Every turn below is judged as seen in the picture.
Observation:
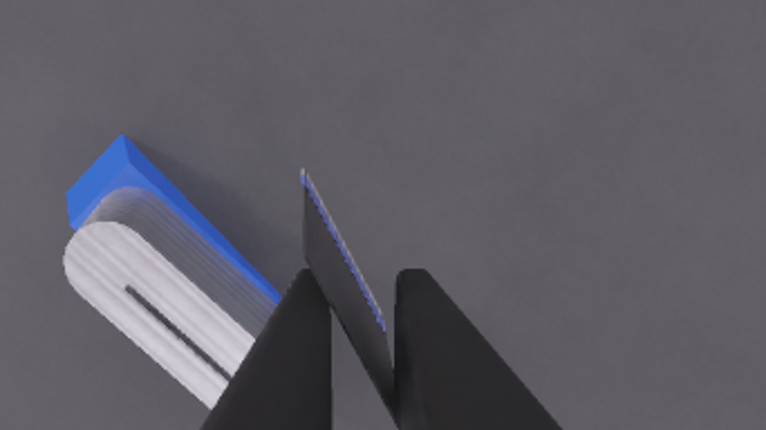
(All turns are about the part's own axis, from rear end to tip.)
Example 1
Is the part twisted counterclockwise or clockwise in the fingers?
Counterclockwise
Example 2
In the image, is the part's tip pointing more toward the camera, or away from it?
Away
